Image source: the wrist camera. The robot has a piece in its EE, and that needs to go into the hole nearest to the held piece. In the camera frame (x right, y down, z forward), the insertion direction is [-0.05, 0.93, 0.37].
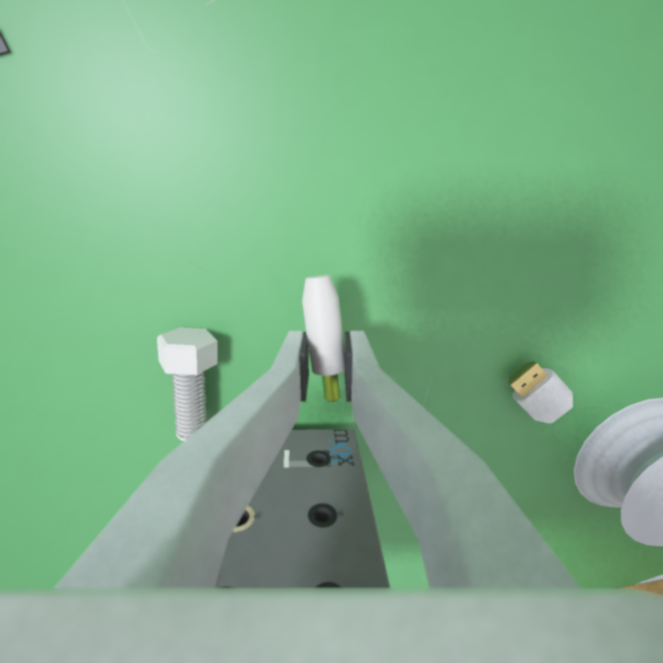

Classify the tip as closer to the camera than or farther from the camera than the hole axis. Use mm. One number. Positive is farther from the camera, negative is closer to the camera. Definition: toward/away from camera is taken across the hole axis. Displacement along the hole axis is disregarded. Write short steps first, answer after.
Tip at [332, 399], hole at [318, 458]
Gap along the axis ≈ 30.2 mm
Pushed straight in, it lands at [328, 470]
Its miss has a component of 11.3 px closer to the camera
Scale that way ≈ 1.85 px/mm
Offset = 11.3 / 1.85 = 6.1 mm
So: -6.1
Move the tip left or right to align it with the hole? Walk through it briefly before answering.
Tip at [332, 399], hole at [318, 458]
Gap along the axis ≈ 30.2 mm
Pushed straight in, it lands at [328, 470]
Its miss has a component of 10.8 px right
Scale that way ≈ 2.66 px/mm
Offset = 10.8 / 2.66 = 4.1 mm
So: Left
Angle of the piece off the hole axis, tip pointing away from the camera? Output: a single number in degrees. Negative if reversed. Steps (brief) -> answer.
Tip at [332, 399]
30 mm back along its center line: [322, 313]
If it were straight, that would be at [337, 315]
The difference has a component of 3.8 px farther from the camera
At about 1.04 px/mm, that's 3.8 / 1.04 = 3.7 mm
Its back end leans asin(3.7 / 30) = 7° that way, so its tip points closer to the camera
So: -7
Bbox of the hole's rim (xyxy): [311, 453, 326, 463]
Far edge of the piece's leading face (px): [332, 397]
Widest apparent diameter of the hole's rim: 15 px
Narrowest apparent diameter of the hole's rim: 10 px
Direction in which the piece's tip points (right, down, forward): [0.11, 0.96, 0.25]
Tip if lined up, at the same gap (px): [321, 389]
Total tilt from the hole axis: 12°
